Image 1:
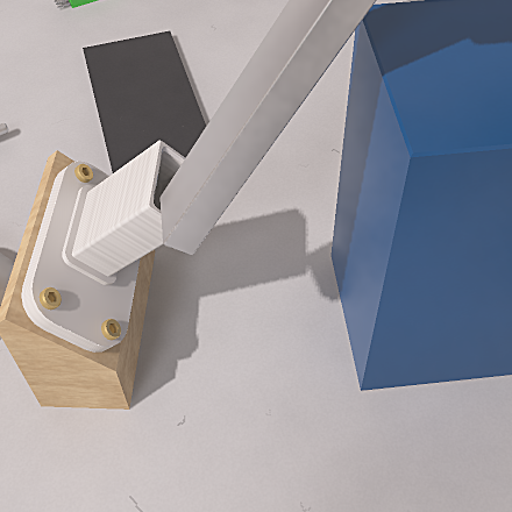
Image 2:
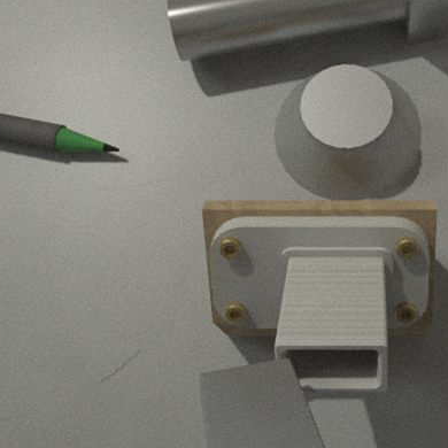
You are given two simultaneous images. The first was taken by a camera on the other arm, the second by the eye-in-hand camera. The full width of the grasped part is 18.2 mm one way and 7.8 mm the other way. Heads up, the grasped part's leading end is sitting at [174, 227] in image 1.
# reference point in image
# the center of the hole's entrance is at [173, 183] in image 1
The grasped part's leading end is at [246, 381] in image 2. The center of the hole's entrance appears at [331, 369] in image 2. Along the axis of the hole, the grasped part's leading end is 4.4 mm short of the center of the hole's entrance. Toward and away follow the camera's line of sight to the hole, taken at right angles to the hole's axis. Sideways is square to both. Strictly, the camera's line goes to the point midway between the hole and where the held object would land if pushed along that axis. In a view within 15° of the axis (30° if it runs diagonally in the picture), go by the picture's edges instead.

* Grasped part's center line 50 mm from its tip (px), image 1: [294, 52]
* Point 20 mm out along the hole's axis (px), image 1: [229, 146]
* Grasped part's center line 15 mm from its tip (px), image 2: [256, 422]
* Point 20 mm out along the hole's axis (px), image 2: [327, 447]
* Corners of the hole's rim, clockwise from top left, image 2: [284, 352], [377, 352], [377, 385], [286, 385]
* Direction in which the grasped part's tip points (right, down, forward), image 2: [-0.28, -0.15, 0.95]
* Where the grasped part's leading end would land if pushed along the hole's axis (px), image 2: [249, 366]
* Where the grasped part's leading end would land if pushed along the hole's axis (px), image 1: [162, 234]

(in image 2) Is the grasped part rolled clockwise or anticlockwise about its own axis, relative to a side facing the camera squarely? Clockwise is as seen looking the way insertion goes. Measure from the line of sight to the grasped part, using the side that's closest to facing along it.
Clockwise

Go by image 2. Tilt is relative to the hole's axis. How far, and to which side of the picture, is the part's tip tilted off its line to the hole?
14° to the left

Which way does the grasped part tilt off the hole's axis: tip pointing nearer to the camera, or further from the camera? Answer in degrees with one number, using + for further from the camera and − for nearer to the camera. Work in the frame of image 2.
+16

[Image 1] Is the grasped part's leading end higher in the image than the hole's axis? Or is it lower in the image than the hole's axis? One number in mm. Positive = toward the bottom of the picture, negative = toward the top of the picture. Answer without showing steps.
+9.1
